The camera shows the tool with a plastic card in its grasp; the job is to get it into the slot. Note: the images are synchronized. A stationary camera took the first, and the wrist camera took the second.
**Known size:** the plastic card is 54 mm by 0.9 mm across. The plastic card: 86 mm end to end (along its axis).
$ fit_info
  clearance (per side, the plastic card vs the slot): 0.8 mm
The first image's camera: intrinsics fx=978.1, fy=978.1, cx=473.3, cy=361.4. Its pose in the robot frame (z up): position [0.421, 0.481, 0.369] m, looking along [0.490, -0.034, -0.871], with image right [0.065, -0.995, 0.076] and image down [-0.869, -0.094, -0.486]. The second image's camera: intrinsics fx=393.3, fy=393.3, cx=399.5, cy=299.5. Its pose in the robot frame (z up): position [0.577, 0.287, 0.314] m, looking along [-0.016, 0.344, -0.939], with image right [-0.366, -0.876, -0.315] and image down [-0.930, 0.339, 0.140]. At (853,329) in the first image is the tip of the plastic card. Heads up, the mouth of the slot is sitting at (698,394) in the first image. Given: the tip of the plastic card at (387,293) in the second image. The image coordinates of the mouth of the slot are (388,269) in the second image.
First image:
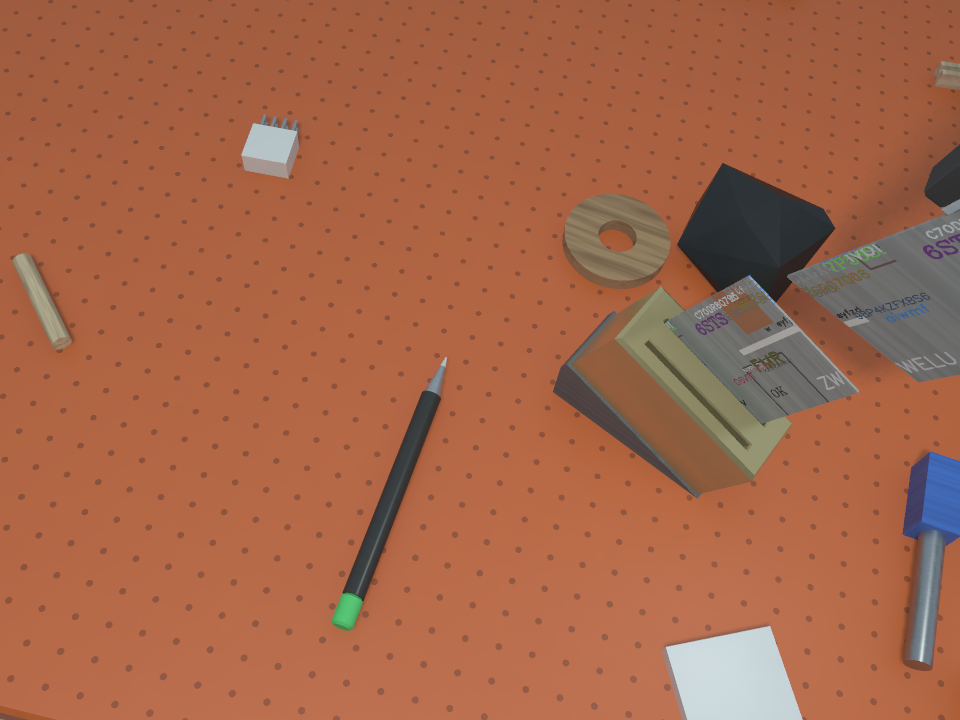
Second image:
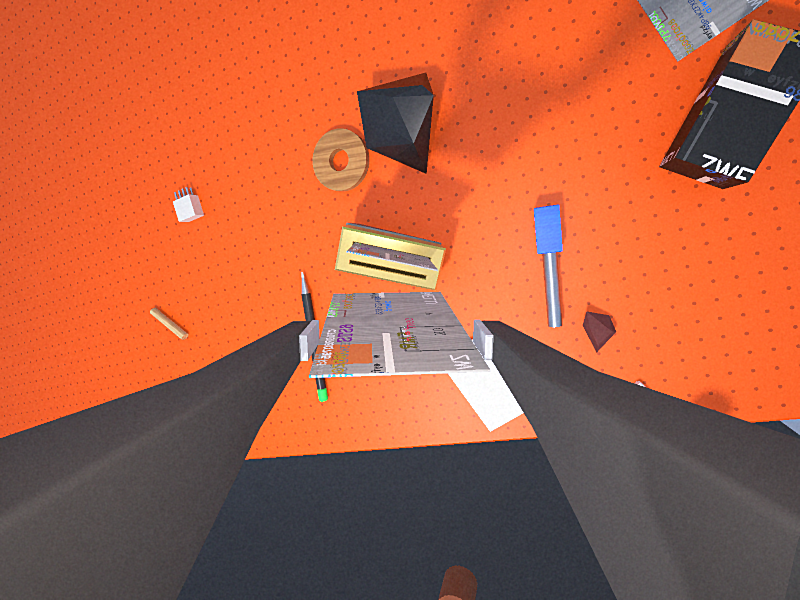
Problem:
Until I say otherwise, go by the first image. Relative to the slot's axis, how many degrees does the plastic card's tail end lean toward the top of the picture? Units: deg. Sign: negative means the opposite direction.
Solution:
-5
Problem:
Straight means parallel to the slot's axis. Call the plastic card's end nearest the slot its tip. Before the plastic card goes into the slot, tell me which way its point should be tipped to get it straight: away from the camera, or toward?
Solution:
Toward
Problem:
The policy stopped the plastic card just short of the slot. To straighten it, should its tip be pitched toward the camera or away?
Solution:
Its tip should be pitched toward the camera.
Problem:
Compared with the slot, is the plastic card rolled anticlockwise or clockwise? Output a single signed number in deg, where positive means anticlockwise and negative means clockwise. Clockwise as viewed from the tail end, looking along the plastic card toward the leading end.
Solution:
12
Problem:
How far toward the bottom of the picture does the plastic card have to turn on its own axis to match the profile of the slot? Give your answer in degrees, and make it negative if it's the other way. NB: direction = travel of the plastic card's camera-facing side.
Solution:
-12
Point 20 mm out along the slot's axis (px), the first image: (729,382)
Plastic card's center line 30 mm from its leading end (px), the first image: (932,307)
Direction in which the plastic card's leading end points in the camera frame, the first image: [-0.35, 0.17, 0.92]
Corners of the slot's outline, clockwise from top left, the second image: (350,260), (426,275), (425,279), (349,263)
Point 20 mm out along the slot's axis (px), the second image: (388,274)
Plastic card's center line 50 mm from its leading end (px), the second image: (393,329)
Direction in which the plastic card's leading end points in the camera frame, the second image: [-0.08, -0.29, 0.95]
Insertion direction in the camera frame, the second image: [-0.03, -0.22, 0.97]
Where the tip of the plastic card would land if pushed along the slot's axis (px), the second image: (387,269)
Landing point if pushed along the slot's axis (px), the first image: (698,393)
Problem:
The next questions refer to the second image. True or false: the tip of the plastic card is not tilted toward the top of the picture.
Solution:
False
